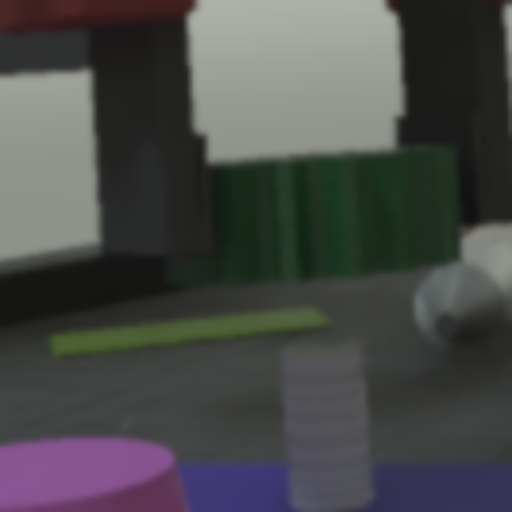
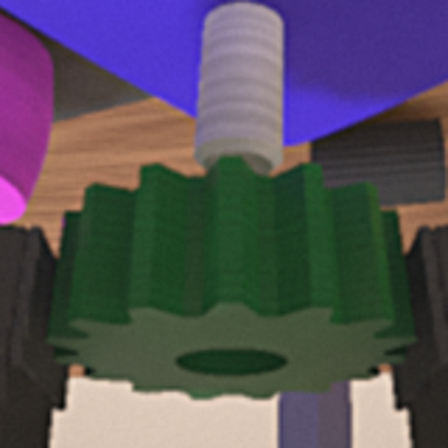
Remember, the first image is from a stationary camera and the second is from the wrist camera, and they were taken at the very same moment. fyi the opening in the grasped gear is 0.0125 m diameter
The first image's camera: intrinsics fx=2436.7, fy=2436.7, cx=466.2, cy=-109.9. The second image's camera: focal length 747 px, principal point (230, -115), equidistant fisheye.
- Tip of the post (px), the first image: (320, 340)
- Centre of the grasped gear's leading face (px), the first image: (316, 270)
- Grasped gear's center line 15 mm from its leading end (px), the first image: (309, 162)
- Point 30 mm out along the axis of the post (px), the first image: (305, 125)
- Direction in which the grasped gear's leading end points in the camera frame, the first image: [0.07, 0.99, -0.08]
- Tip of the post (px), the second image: (237, 166)
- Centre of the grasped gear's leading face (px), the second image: (231, 240)
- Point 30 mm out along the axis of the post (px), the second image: (227, 399)
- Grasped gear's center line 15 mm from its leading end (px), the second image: (231, 356)
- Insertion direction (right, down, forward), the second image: [0.04, -0.67, 0.74]
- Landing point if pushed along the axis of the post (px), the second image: (234, 169)
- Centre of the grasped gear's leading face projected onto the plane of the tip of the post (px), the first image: (321, 342)
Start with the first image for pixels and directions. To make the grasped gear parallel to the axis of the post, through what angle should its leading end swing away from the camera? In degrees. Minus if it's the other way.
+5.0
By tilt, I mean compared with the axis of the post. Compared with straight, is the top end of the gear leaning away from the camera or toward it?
Away
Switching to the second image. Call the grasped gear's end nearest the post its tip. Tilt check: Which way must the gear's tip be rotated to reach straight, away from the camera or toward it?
The tip must be rotated 4.4° toward the camera.
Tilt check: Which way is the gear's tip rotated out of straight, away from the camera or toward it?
The tip is rotated 4.4° away from the camera.
